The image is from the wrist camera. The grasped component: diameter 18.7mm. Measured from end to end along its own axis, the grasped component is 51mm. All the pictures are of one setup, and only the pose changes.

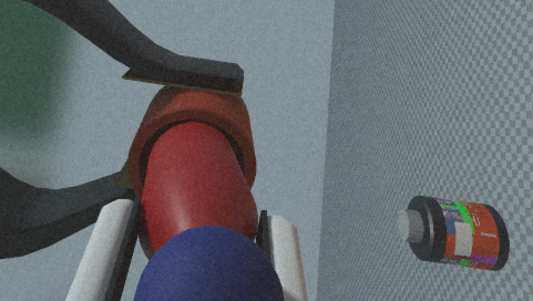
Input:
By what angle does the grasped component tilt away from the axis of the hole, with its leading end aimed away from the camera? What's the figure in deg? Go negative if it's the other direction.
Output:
+11

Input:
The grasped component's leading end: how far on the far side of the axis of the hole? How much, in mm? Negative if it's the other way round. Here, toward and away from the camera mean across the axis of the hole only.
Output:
-2.3

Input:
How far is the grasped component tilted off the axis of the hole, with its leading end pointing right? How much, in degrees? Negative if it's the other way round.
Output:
-5
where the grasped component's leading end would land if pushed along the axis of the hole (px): (192, 159)

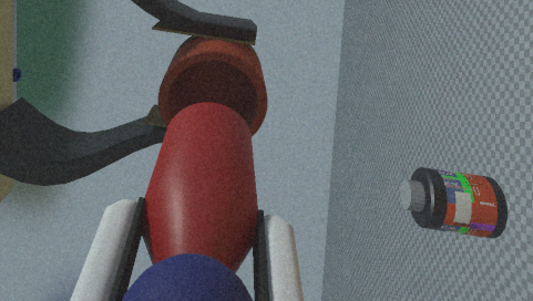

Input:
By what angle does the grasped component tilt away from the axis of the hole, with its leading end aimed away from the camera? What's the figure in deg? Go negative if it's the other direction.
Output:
0

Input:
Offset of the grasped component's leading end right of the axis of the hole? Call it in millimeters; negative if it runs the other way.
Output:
0.0

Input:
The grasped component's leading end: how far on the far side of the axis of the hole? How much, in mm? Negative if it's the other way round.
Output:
0.0

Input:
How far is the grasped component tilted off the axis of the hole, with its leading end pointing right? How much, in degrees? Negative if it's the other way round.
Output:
0
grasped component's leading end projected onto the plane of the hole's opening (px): (212, 103)

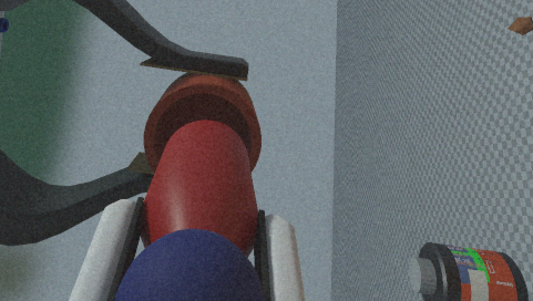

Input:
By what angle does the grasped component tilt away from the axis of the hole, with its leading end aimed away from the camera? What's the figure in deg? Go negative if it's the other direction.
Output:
0

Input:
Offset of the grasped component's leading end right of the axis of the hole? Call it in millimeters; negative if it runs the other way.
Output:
+1.3

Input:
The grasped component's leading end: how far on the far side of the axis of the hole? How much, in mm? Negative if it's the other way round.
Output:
+0.6

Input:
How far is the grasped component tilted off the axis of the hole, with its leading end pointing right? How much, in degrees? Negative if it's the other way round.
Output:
0
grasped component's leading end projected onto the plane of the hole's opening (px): (207, 144)

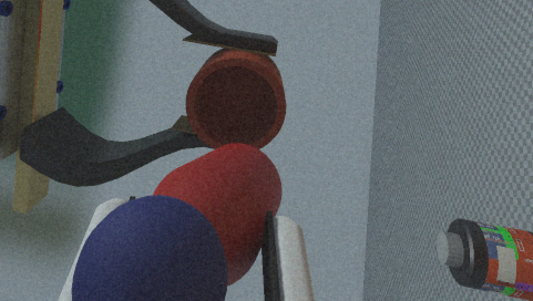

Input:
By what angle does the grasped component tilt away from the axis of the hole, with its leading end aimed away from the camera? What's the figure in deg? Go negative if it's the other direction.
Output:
+14

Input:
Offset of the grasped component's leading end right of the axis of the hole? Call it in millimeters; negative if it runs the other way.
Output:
+4.2

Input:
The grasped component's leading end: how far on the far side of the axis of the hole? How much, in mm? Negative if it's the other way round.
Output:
+7.8

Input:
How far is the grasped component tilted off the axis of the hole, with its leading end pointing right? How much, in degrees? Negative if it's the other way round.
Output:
+12
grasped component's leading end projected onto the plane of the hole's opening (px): (245, 135)

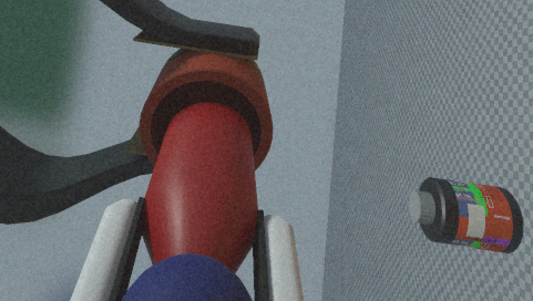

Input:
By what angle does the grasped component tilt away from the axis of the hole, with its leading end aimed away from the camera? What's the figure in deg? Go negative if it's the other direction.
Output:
0

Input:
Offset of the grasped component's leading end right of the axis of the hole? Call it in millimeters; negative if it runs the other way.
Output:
+0.8

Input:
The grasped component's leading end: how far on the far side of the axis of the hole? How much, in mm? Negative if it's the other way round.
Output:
+1.8

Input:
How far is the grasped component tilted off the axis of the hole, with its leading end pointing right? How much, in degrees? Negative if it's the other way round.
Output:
0
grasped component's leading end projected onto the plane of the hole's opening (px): (208, 140)

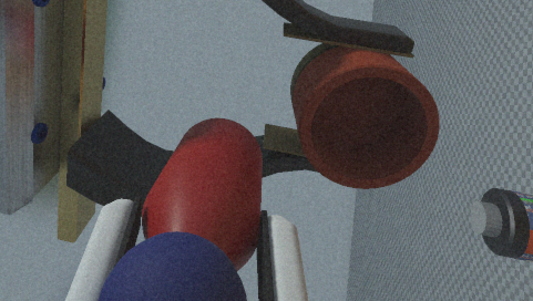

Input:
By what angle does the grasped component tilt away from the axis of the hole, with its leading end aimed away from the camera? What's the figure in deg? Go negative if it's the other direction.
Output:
+9

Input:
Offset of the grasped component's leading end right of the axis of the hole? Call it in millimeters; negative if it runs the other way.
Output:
-32.3

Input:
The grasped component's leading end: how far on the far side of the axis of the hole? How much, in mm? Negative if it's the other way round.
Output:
+1.1

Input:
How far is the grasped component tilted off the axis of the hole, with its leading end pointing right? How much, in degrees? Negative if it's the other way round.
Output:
0
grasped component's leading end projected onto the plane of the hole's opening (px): (220, 155)

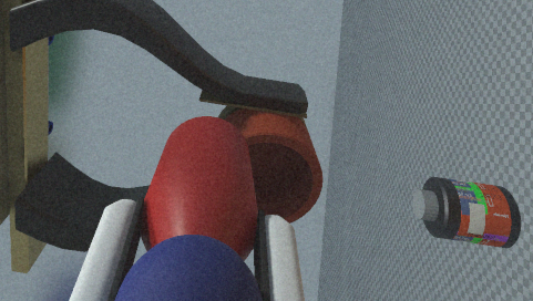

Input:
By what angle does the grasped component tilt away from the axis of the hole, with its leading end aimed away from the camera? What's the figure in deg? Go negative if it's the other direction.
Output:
+11

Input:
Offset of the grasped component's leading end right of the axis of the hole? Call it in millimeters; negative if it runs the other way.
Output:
-13.8

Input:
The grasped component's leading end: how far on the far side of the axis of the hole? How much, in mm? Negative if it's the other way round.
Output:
-15.5

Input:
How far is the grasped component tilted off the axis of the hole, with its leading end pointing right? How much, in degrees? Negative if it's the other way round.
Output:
-1
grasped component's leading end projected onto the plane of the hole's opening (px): (209, 131)

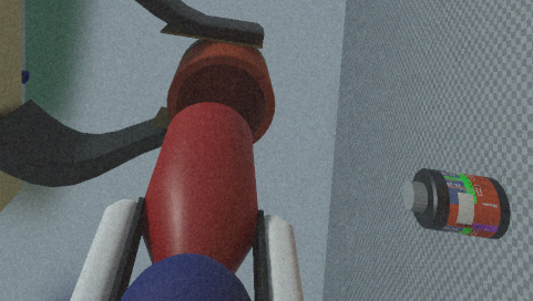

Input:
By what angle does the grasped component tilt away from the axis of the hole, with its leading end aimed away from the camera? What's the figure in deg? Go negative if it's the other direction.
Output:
0

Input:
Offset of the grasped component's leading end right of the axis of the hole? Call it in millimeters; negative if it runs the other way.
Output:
-2.0

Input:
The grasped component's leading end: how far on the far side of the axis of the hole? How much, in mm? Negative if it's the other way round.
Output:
-1.1

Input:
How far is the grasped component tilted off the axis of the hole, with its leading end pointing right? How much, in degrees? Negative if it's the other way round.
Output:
0
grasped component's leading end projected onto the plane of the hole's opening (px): (213, 101)
